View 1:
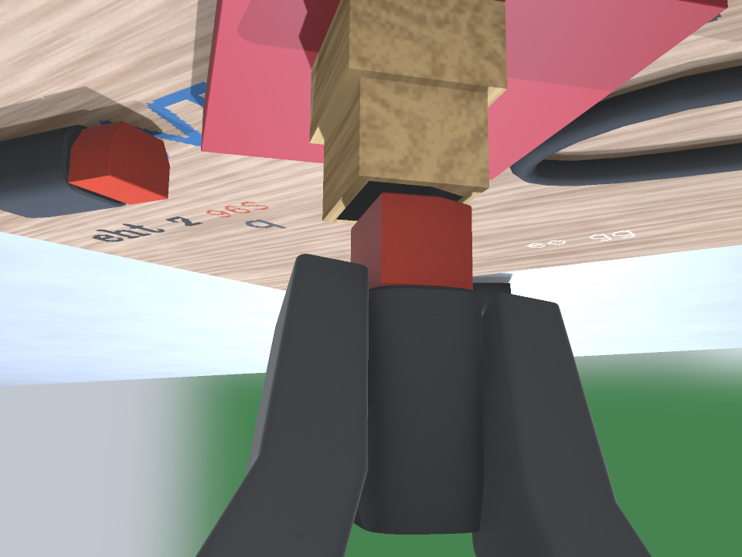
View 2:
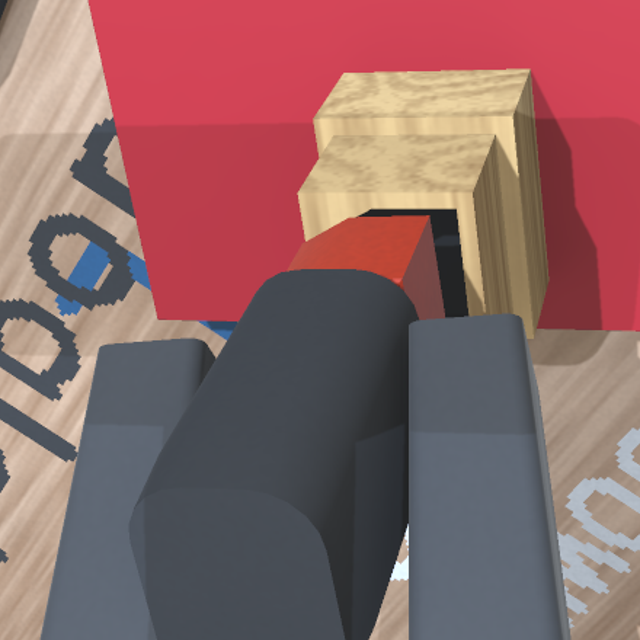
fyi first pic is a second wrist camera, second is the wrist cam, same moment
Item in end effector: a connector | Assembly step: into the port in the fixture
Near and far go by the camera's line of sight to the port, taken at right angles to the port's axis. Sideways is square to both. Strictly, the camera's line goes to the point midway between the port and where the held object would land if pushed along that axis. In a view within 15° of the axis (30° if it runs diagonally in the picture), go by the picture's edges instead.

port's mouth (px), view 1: (399,205)
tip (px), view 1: (410,214)
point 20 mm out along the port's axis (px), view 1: (398,344)
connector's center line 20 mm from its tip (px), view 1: (410,352)
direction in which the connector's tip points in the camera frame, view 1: [0.01, -0.98, 0.19]
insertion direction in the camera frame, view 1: [0.01, -0.98, 0.19]
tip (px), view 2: (377,299)
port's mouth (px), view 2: (397,295)
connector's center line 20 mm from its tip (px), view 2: (323,418)
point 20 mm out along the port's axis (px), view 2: (346,413)
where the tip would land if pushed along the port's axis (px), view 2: (380,293)
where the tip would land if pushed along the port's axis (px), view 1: (410,207)
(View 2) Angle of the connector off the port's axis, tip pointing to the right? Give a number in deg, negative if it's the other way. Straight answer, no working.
0
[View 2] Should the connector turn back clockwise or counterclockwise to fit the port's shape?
clockwise
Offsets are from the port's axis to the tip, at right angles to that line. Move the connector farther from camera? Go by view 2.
No
